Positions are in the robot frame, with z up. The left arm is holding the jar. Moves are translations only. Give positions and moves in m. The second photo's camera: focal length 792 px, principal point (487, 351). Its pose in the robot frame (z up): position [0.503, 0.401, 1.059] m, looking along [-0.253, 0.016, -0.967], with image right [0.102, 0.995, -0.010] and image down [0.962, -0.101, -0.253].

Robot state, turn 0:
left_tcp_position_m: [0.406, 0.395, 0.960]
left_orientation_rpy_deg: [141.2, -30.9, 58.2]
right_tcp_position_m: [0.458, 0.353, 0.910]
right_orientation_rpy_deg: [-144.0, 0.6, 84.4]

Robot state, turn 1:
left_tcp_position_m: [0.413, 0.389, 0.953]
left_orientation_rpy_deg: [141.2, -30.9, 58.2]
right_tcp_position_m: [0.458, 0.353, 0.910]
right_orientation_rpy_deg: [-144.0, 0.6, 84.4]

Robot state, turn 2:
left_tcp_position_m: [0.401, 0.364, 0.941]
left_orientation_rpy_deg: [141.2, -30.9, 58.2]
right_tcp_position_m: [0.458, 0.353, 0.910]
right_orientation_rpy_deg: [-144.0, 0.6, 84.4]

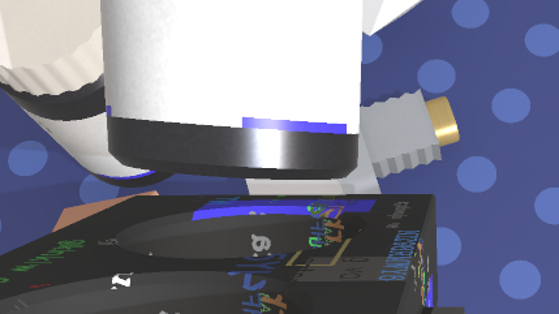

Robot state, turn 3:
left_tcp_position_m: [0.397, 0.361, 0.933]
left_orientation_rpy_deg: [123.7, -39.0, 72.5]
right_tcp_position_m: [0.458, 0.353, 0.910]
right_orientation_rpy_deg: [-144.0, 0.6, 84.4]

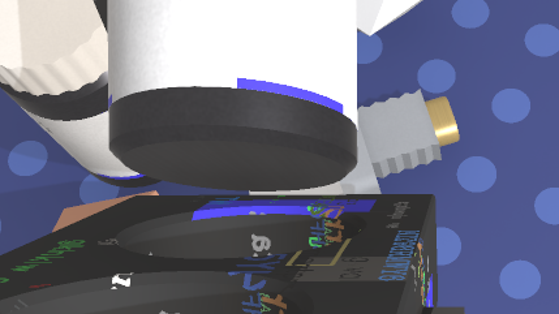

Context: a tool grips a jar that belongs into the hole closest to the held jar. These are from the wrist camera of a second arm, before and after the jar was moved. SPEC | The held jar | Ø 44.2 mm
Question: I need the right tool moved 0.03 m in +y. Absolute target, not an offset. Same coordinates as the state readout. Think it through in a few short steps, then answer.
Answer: Now at [0.458, 0.353, 0.910]
Move by [0.000, 0.030, 0.000]
x: 0.458 + 0.000 = 0.458
y: 0.353 + 0.030 = 0.383
z: 0.910 + 0.000 = 0.910
=> [0.458, 0.383, 0.910]

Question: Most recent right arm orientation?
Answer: [-144.0, 0.6, 84.4]
